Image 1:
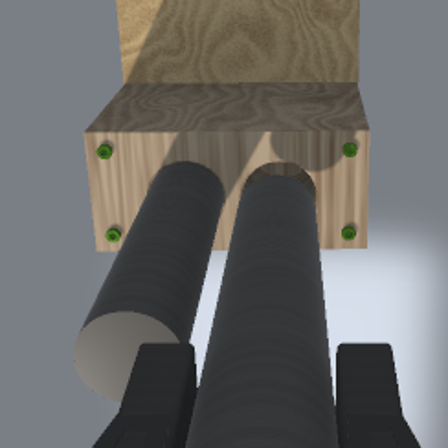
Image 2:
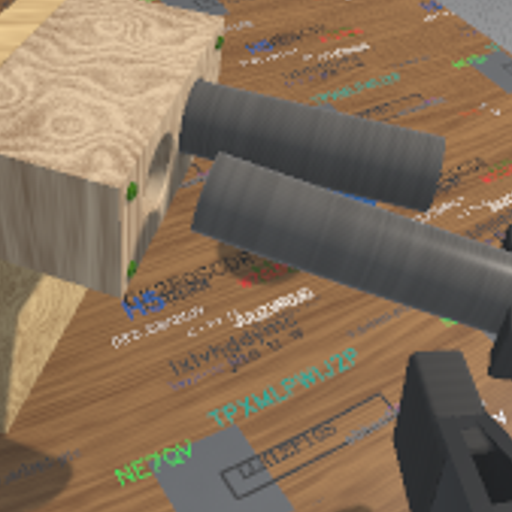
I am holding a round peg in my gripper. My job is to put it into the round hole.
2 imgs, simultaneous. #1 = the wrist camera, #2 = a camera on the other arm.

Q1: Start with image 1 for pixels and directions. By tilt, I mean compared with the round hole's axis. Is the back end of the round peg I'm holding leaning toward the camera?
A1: Yes.

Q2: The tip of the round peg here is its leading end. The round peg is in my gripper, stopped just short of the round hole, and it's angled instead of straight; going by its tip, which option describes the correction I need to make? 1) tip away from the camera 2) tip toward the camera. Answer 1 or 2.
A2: 2

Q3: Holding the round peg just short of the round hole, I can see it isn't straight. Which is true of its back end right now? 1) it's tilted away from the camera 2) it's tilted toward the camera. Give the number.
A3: 2

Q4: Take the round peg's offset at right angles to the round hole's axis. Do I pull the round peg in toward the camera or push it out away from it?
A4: Push it out away from the camera, 1.4 mm.
